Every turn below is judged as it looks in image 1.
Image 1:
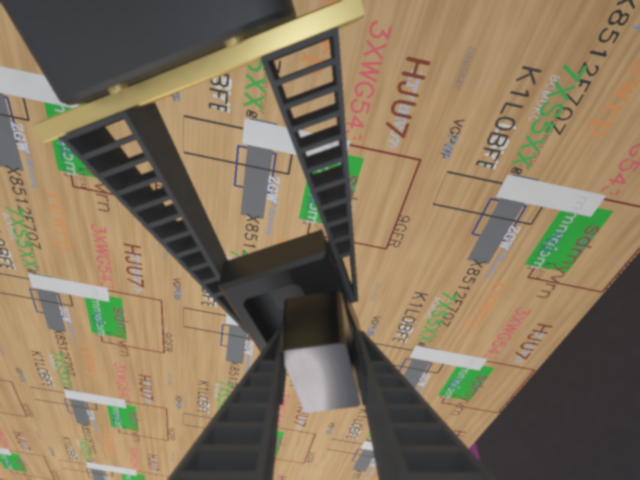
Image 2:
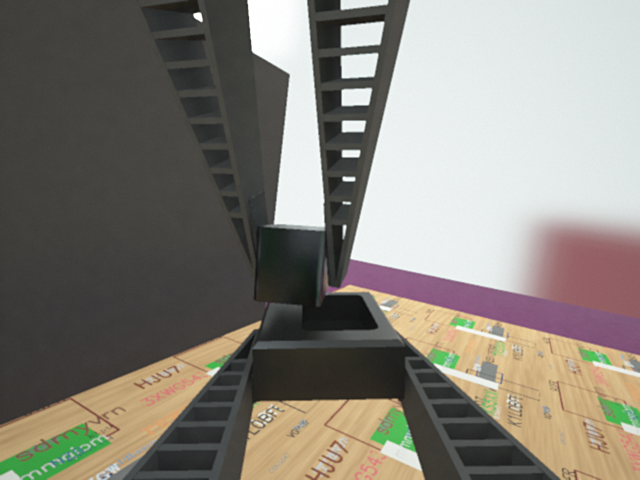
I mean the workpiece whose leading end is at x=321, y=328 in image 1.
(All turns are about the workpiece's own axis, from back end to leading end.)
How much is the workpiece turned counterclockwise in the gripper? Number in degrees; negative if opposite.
12.6
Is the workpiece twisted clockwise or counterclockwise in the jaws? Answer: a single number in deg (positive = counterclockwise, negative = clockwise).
12.6
